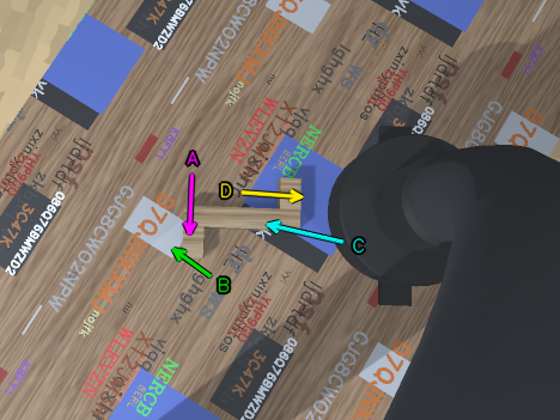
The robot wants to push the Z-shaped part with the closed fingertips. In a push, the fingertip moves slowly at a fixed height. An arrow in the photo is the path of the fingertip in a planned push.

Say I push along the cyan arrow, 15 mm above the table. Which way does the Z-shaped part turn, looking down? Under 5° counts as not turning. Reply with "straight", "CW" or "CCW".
straight
